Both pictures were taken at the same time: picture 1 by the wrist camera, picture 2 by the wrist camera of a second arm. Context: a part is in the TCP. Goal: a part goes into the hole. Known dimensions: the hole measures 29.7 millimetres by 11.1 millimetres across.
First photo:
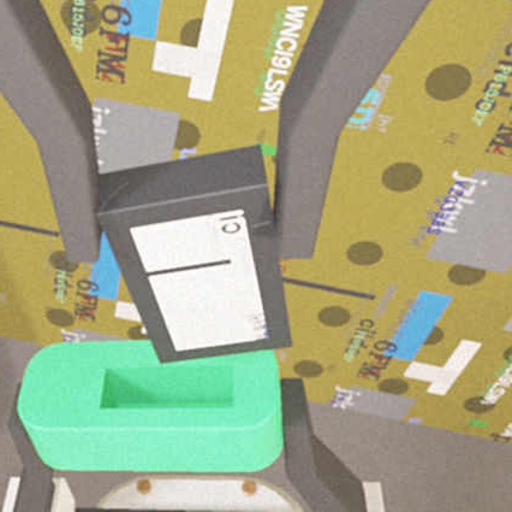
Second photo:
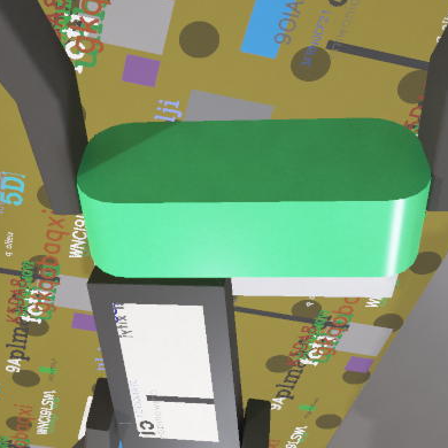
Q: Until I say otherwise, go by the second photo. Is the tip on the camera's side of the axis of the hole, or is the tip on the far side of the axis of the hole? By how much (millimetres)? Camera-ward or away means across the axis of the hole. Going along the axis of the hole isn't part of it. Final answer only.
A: Far side, 5.6 mm

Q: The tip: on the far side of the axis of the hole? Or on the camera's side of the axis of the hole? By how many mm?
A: Far side, 5.6 mm

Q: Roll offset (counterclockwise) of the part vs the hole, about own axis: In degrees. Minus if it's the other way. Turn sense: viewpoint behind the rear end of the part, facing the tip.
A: 5

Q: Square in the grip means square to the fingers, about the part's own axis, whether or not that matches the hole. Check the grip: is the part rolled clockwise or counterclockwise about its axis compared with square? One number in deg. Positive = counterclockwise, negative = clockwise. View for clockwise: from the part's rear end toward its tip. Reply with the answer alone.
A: 3

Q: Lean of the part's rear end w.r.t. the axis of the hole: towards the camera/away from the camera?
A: Towards

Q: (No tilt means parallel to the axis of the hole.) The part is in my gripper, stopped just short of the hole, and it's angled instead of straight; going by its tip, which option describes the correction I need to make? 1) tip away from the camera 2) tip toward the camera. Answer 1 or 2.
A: 2

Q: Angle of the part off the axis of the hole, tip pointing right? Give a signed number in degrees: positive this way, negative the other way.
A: -2

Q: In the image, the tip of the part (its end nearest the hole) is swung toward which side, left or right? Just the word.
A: left
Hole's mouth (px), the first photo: (166, 387)
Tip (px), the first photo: (223, 337)
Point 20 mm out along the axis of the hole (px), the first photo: (152, 330)
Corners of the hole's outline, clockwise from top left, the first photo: (105, 367), (233, 365), (233, 408), (99, 409)
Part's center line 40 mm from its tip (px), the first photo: (189, 215)
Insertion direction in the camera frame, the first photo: [0.19, 0.73, 0.66]
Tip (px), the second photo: (158, 270)
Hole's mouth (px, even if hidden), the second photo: (223, 238)
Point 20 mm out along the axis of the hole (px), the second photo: (226, 312)
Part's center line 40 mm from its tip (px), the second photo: (179, 409)
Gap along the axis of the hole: 12.1 mm
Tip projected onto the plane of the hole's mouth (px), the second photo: (152, 225)
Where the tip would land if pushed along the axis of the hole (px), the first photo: (228, 371)
